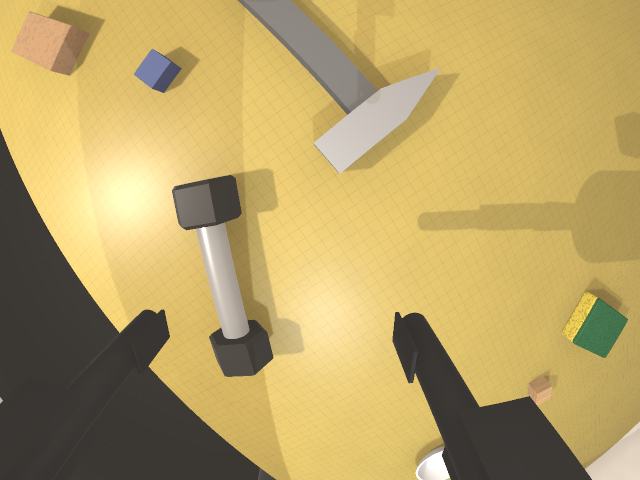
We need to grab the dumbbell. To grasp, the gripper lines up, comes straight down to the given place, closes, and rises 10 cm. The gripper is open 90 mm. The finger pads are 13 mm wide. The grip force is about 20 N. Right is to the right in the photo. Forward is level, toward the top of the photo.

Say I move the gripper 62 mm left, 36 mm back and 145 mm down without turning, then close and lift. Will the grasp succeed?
Yes

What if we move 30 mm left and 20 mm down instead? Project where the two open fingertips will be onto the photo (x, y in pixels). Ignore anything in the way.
(131, 298) and (314, 304)

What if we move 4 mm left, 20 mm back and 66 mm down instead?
(211, 300) and (360, 301)

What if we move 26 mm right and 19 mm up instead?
(214, 355) and (475, 348)

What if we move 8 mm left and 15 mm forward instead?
(144, 287) and (376, 290)
